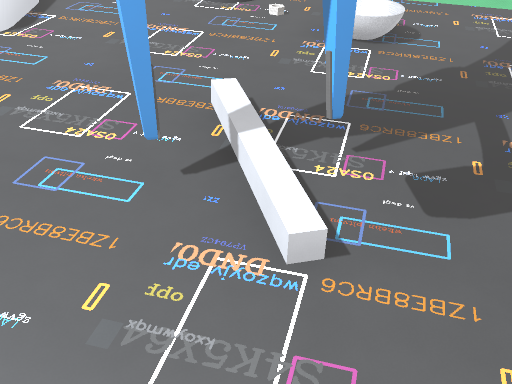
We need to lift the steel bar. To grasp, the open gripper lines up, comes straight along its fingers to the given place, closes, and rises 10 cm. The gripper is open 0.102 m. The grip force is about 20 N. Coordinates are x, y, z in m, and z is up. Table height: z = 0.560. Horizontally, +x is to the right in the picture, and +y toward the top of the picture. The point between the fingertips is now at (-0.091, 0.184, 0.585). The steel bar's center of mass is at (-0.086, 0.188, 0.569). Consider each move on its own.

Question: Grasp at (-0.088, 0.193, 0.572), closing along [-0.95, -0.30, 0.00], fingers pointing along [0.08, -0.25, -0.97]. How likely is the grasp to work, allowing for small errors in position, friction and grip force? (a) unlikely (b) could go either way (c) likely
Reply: c

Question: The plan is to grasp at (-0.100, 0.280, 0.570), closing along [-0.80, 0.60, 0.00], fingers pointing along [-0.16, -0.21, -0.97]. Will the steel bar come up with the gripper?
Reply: No.

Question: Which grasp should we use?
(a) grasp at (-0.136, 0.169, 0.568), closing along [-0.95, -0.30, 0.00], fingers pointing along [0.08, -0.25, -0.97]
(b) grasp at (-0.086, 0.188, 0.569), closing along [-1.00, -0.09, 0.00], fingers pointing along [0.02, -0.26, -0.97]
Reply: (b)
